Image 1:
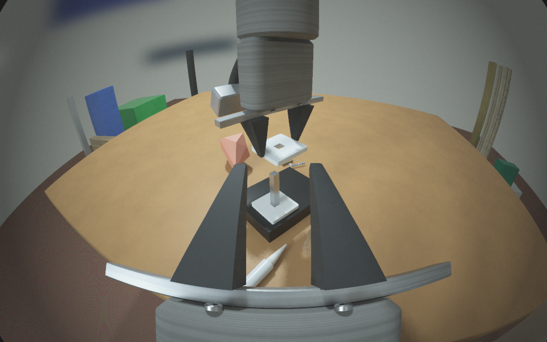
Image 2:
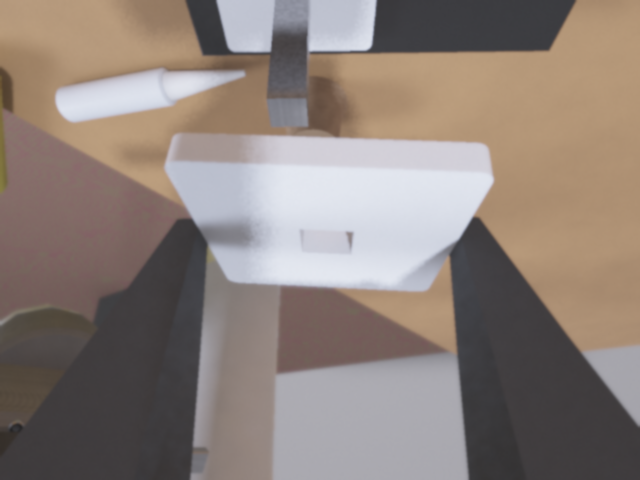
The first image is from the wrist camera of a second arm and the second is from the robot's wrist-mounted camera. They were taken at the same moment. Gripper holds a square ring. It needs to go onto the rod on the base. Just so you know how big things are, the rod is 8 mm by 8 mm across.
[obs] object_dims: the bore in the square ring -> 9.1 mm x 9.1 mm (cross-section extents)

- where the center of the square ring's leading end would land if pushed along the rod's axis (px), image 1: (279, 170)
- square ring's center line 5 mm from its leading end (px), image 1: (279, 146)
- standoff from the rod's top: 26 mm
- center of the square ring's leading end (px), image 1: (279, 150)
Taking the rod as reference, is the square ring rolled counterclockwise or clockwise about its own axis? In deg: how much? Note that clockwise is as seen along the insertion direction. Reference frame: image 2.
0°
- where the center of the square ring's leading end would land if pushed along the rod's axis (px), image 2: (327, 111)
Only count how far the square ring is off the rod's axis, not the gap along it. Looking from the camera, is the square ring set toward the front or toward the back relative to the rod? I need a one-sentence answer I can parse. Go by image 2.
It is set toward the front.
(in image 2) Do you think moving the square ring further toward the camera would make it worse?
Yes
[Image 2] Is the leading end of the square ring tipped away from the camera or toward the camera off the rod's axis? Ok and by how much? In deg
toward, 1°
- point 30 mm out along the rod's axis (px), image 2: (281, 239)
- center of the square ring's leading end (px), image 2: (328, 217)
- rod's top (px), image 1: (274, 173)
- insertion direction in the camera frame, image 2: [0.00, -0.89, 0.46]
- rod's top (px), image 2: (287, 113)
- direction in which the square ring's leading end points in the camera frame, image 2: [0.06, -0.89, 0.45]
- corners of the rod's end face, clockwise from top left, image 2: (266, 98), (306, 98), (307, 126), (271, 126)
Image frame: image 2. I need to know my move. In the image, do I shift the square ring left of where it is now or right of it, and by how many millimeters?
Left of it, 8 mm
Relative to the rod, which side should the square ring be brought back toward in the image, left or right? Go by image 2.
Left
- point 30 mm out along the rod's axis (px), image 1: (273, 149)
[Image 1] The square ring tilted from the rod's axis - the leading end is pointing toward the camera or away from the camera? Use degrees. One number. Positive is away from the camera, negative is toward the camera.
3
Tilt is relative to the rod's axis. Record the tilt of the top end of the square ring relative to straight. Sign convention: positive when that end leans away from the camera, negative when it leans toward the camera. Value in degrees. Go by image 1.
-3°
